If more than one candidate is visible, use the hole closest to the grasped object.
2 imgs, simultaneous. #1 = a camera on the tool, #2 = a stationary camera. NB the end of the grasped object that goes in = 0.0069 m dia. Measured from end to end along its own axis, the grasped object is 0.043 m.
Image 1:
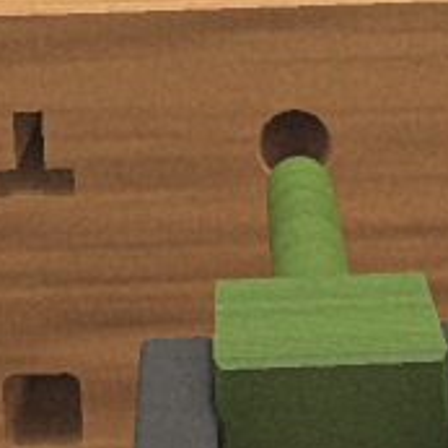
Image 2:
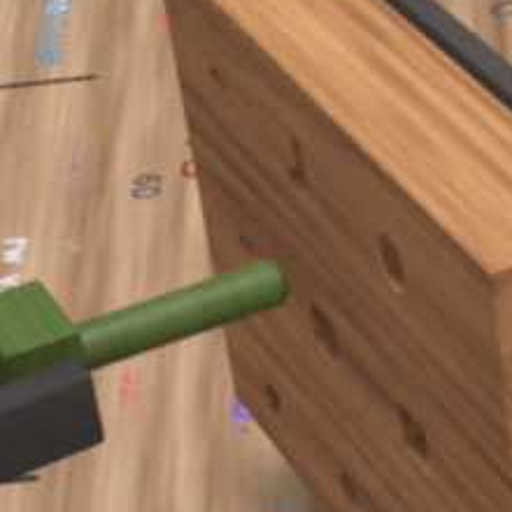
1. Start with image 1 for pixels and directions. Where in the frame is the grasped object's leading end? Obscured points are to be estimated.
(298, 185)

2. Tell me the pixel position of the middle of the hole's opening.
(295, 146)

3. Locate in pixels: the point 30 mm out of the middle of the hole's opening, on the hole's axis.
(307, 291)

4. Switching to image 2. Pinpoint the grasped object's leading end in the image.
(281, 279)

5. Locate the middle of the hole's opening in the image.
(390, 262)

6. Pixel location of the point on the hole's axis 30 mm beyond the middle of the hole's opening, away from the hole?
(197, 331)

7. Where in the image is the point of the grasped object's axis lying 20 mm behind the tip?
(149, 324)

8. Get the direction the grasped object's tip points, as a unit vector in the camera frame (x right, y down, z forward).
[0.89, -0.31, 0.33]

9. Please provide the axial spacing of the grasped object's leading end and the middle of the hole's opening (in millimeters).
16.5

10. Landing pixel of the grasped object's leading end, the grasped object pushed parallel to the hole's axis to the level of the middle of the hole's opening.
(387, 242)

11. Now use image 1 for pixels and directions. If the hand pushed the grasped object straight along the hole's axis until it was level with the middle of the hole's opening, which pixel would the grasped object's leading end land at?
(293, 118)

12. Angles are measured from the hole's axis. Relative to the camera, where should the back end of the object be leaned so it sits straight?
Away from the camera

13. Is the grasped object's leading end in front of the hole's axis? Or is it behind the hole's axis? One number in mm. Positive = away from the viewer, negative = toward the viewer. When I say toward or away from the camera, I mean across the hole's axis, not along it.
-3.4

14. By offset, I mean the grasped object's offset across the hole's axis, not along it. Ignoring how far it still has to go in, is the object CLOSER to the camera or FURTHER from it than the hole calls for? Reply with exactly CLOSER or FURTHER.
CLOSER
